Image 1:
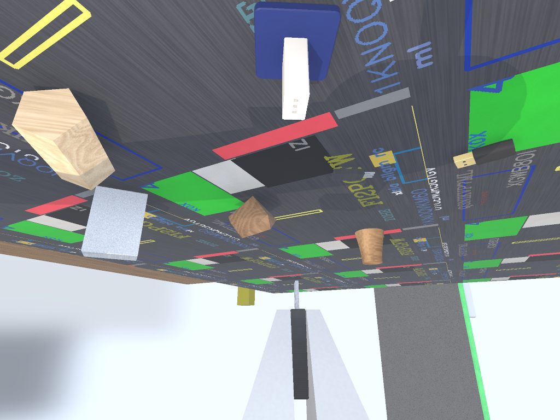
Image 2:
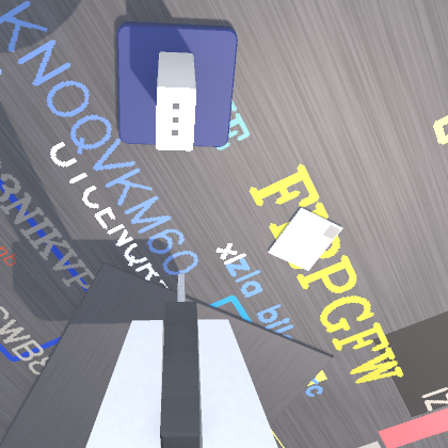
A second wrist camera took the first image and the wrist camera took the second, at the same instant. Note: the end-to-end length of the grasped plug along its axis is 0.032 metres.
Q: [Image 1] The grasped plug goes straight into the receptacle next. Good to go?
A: Not yet. Roll the grasped plug 3° clockwise, as seen from its rear end. Shift the grasped plug 0.8 mm right. Then guide it straight in.
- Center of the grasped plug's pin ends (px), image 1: (296, 282)
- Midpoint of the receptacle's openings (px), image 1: (295, 106)
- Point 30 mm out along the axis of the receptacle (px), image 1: (296, 173)
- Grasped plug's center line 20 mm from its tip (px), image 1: (298, 349)
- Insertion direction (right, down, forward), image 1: [0.00, -0.93, 0.36]
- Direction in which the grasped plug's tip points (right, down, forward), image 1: [-0.01, -0.93, 0.36]
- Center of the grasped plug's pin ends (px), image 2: (181, 294)
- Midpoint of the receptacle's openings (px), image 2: (175, 119)
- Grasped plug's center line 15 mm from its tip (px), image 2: (181, 361)
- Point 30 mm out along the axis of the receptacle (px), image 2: (175, 176)
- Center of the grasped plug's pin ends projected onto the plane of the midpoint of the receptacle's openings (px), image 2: (178, 120)
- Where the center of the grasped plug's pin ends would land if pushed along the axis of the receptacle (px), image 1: (293, 106)

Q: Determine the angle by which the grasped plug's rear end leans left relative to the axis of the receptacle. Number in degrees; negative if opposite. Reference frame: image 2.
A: 1

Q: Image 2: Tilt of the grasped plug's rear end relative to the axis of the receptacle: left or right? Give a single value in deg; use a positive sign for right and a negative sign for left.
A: -1
